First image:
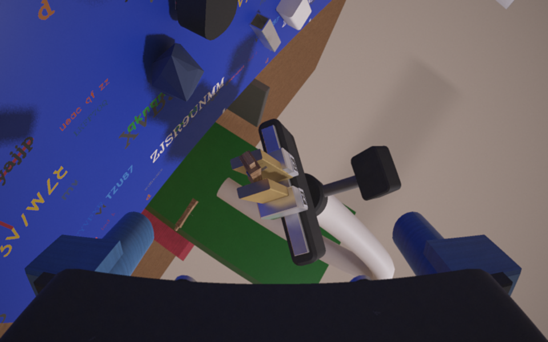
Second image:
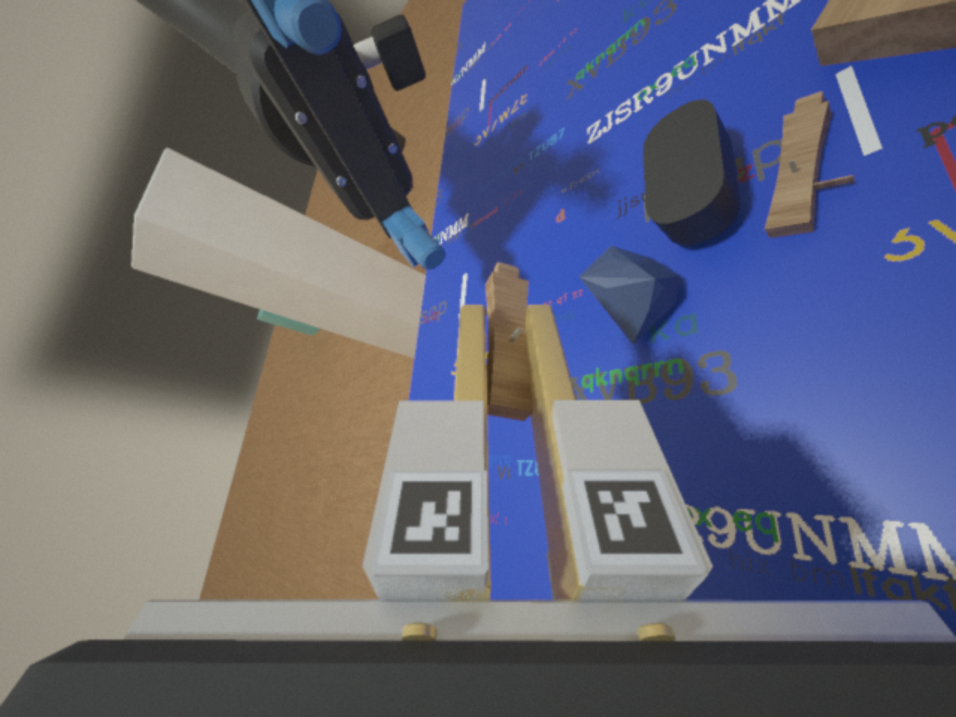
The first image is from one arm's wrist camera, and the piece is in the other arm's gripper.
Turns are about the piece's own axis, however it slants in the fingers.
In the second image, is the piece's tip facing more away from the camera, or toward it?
away

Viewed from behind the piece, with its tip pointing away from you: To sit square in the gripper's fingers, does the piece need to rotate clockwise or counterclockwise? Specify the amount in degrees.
19° counterclockwise

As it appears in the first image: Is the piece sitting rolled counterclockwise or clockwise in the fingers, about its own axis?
counterclockwise

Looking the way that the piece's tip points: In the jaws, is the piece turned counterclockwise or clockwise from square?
clockwise
